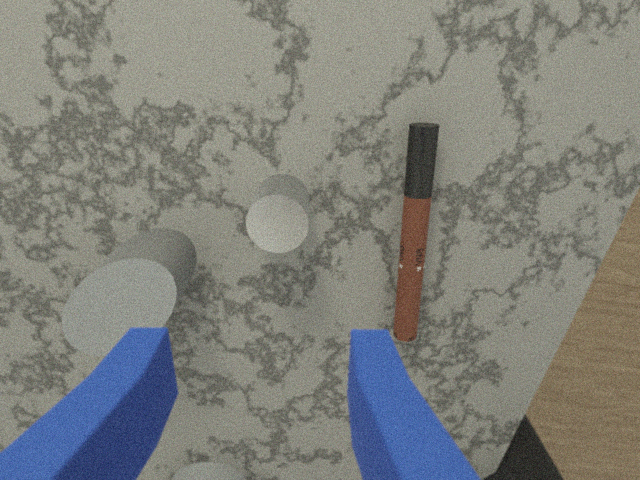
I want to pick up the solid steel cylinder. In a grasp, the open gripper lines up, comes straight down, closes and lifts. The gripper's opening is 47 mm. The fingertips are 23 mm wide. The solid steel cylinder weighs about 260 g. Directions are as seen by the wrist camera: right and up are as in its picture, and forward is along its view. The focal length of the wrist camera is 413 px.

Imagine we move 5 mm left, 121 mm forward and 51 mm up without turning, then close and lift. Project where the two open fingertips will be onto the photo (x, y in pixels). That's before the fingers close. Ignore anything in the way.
[241, 207] and [324, 208]

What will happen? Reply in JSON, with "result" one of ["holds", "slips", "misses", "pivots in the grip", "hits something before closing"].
{"result": "holds"}
